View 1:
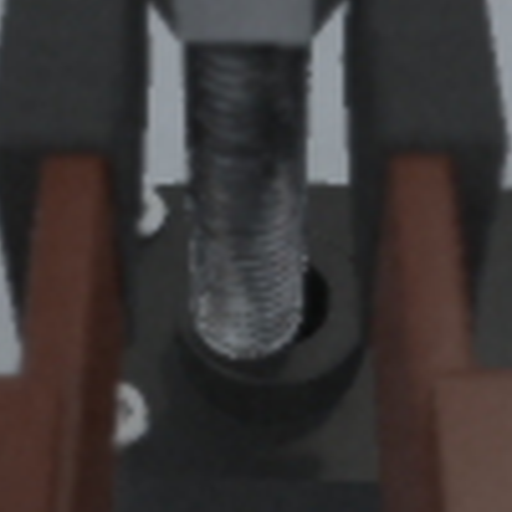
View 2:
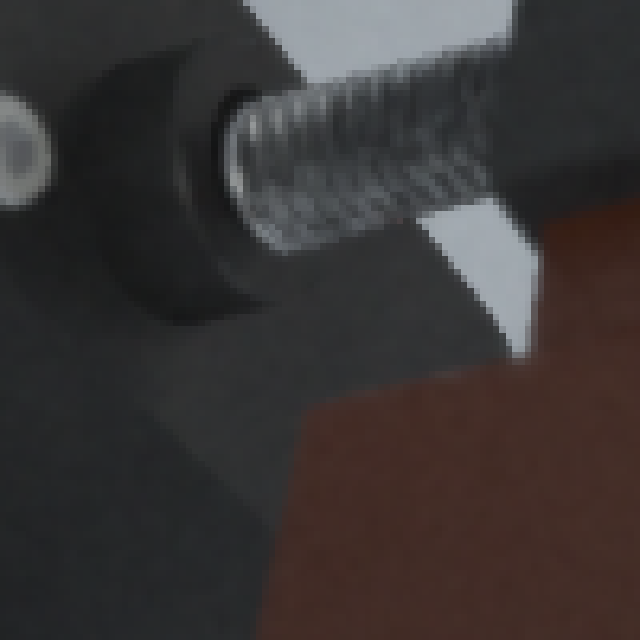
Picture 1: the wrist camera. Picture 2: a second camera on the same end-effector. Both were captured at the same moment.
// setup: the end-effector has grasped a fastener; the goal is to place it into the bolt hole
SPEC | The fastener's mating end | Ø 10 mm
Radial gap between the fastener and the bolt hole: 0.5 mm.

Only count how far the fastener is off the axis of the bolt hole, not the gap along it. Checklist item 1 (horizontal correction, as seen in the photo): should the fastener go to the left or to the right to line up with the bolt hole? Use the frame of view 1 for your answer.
Right
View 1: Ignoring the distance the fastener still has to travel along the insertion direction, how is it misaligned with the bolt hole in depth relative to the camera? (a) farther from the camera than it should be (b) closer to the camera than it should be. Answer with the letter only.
b
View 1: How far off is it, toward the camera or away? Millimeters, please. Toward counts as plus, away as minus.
+3.7 mm
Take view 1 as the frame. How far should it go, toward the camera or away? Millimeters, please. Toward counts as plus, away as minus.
-3.7 mm
